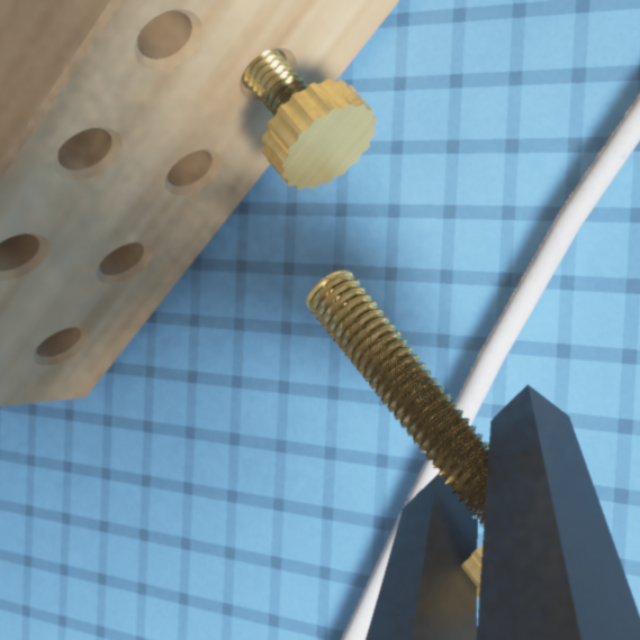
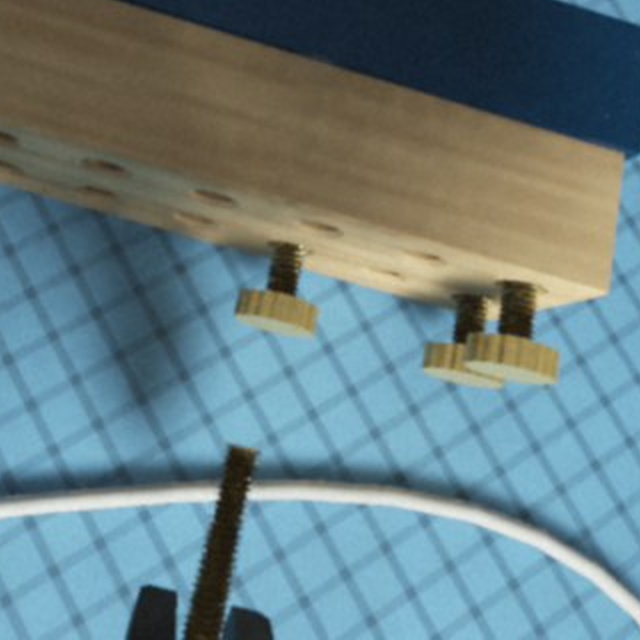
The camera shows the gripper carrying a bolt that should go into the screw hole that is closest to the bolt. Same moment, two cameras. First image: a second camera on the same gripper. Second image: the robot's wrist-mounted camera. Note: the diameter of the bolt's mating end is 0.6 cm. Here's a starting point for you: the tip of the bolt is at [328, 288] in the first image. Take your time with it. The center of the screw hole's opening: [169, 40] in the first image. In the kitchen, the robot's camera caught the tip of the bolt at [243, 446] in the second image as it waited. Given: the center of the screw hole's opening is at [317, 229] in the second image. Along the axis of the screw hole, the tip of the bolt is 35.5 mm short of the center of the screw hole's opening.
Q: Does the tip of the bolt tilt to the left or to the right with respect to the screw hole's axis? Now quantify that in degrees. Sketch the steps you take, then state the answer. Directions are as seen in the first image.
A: Tip at [328, 288]
20 mm back along its center line: [443, 432]
If it were straight, that would be at [443, 432]
The difference has a component of 0.0 px to the left
At about 10.08 px/mm, that's 0.0 / 10.08 = 0.0 mm
Its rear end leans asin(0.0 / 20) = 0° that way
Answer: 0 degrees

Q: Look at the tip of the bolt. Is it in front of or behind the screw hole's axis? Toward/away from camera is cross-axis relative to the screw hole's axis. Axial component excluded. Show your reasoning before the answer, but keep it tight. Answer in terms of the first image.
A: The first image: tip at [328, 288], screw hole at [169, 40]
The second image: tip at [243, 446], screw hole at [317, 229]
Let g be the gap along the axis, d the offset away from the first image's camera, and s the offset to the right in the first image
s ≈ -3.5 mm
In the first image it looks 28.4 mm out along the axis: 0.76 g + 0.65 d + 0.01 s = 28.4
In the second image it looks -4.0 mm across the axis (right is positive): -0.63 d + 0.78 s = -4.0
Solving: g = 35.7 mm, d = 2.0 mm
Answer: Behind

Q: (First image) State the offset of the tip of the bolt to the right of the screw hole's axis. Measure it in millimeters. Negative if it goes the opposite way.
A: -3.5

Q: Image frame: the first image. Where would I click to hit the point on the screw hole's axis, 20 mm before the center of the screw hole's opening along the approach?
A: [266, 159]

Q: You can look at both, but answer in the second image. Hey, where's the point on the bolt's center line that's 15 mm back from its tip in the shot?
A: [219, 551]

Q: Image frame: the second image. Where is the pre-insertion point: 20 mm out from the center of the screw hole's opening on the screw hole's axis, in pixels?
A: [291, 351]

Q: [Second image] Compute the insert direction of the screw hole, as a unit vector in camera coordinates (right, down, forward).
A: [0.24, -0.92, 0.30]

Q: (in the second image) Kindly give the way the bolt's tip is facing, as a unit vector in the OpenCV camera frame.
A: [0.24, -0.92, 0.30]

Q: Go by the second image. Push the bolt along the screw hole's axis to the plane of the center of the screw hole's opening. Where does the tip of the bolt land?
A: [293, 222]

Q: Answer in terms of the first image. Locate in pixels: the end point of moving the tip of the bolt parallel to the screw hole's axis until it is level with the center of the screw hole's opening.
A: [152, 68]

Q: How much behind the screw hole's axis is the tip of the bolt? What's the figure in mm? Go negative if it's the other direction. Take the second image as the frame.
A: -0.5

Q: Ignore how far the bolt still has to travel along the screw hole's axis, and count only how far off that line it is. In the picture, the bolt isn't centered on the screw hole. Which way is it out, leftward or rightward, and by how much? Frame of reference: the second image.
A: Leftward, 4.0 mm

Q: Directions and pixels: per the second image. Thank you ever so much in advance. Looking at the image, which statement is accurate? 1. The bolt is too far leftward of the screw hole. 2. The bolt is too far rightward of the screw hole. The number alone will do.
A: 1
